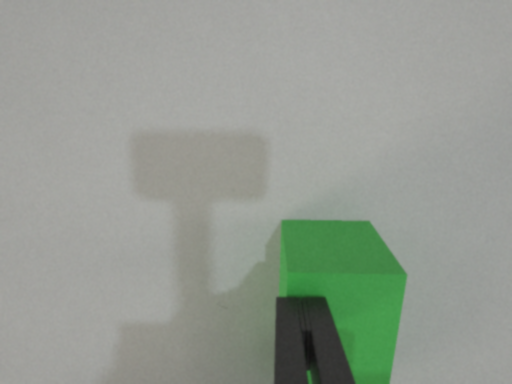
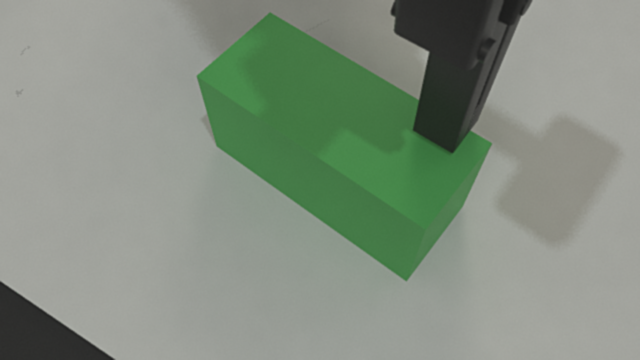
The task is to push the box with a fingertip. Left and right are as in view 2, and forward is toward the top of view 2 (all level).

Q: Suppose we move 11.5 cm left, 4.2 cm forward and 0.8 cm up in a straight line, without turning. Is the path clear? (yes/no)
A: yes
